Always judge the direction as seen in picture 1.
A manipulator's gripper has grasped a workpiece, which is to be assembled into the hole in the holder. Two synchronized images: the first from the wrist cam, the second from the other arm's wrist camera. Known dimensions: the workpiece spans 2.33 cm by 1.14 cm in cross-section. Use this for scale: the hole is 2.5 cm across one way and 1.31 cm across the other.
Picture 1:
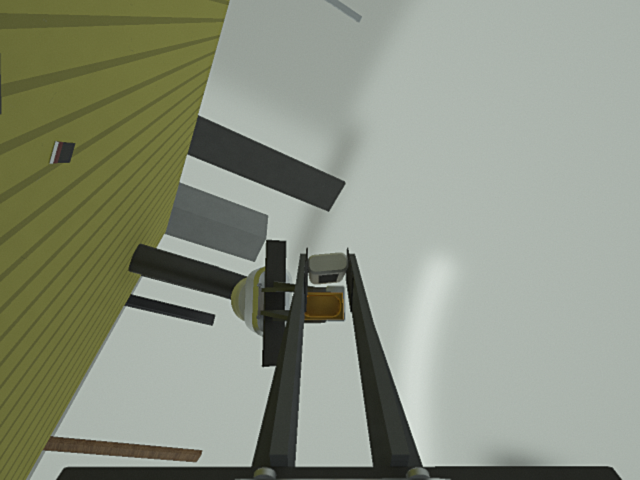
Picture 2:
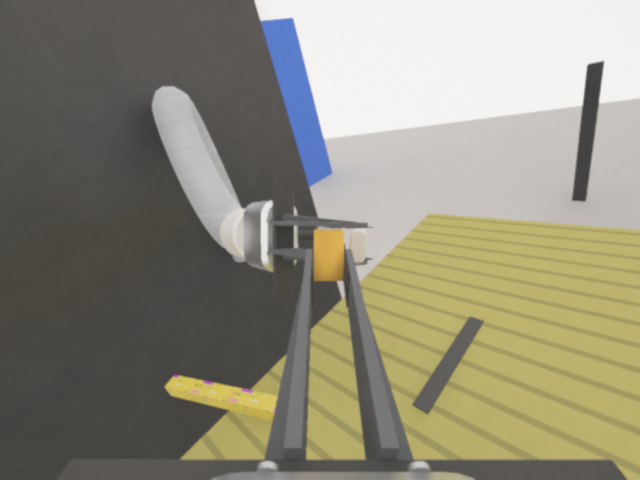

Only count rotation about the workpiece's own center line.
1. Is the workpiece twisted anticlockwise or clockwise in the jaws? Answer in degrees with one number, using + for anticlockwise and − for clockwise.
+5.5

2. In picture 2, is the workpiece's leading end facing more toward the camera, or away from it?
Toward
